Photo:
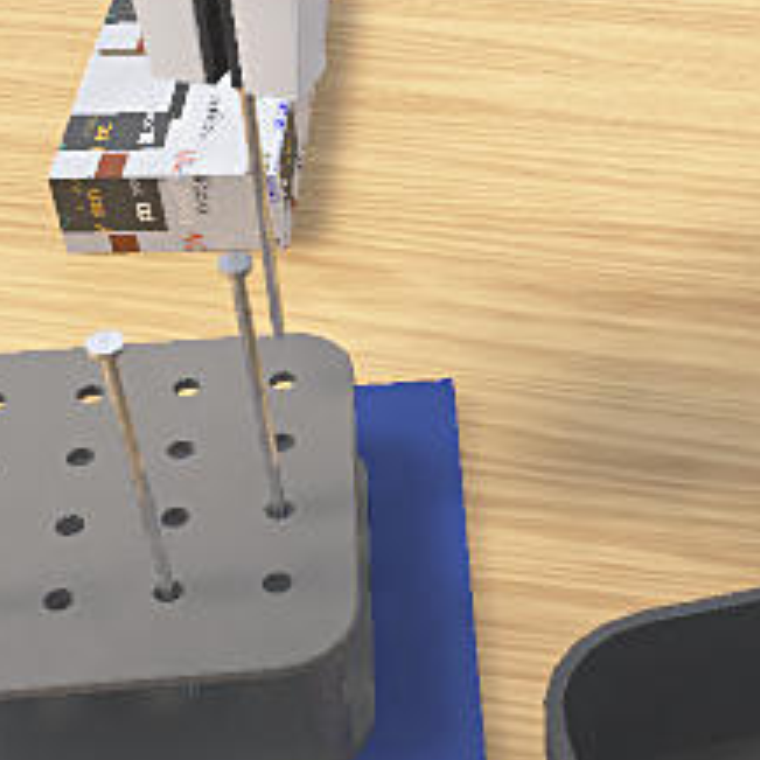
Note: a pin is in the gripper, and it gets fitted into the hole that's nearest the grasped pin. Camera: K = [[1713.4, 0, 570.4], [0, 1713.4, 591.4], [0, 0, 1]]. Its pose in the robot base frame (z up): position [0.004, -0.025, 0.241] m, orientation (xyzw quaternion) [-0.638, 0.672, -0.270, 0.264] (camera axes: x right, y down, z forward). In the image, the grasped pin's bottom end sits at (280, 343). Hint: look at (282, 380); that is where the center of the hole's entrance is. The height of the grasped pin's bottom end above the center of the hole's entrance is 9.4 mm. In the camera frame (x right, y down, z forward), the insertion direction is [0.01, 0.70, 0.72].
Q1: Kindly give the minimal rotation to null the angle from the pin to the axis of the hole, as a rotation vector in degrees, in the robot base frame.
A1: [-1, 0, 0]
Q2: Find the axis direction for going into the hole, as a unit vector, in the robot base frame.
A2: [0.00, 0.00, -1.00]
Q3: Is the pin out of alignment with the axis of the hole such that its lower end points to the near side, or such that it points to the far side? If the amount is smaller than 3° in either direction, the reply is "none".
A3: none
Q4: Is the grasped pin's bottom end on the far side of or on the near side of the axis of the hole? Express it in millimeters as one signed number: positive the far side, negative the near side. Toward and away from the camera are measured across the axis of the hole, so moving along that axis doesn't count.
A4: -3
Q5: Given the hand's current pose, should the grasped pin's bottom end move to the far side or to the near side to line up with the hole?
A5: far side
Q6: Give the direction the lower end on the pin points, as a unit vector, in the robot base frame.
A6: [0.01, 0.03, -1.00]
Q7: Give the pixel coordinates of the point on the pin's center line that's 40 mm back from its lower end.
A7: (251, 125)
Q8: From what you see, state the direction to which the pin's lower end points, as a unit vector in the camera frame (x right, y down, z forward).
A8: [-0.01, 0.69, 0.72]
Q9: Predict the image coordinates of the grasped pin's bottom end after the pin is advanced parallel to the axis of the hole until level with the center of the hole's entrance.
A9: (287, 389)
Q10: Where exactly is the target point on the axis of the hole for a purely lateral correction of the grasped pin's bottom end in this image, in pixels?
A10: (275, 335)
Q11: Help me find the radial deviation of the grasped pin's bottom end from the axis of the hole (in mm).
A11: 3 mm
